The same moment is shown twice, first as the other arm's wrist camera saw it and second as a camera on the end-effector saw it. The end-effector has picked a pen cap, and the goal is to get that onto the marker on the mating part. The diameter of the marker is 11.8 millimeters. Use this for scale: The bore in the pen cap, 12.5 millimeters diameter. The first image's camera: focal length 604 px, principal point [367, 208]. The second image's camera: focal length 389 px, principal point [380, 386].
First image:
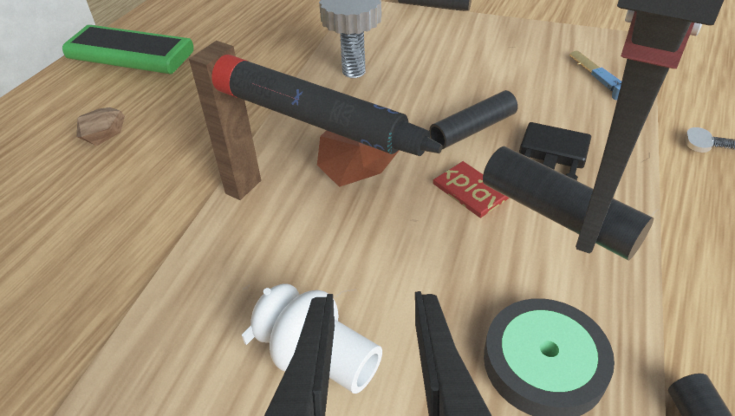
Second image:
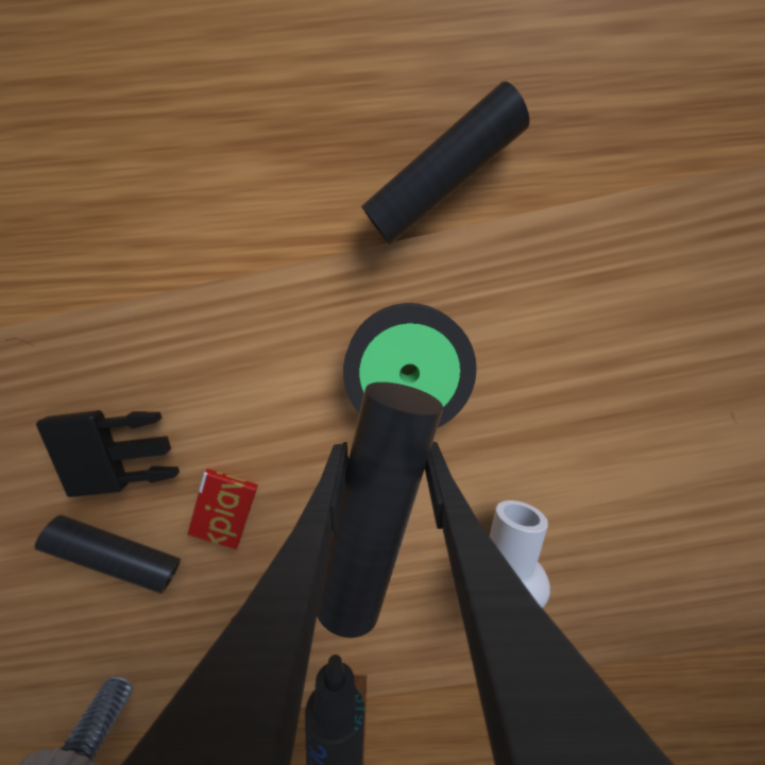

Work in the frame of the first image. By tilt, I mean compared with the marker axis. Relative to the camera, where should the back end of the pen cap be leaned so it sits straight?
Away from the camera
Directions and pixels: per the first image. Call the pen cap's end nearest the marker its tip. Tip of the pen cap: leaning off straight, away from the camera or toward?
Away
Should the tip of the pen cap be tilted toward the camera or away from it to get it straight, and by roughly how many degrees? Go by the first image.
Toward the camera, 8.6°
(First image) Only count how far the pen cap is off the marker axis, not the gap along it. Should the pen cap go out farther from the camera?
Yes
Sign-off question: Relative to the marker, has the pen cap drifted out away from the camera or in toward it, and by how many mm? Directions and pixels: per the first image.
In toward the camera, 5.3 mm
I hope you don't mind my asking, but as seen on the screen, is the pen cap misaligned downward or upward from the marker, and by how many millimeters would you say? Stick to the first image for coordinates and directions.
Upward, 1.0 mm
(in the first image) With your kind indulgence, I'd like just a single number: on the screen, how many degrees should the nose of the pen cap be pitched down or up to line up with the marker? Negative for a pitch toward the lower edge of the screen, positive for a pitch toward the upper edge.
-6.9°
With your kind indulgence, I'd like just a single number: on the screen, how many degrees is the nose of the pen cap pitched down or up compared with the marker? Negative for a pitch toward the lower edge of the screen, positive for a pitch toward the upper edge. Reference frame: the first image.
+6.9°
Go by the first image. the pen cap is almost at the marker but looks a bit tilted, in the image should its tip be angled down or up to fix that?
its tip should be angled down.
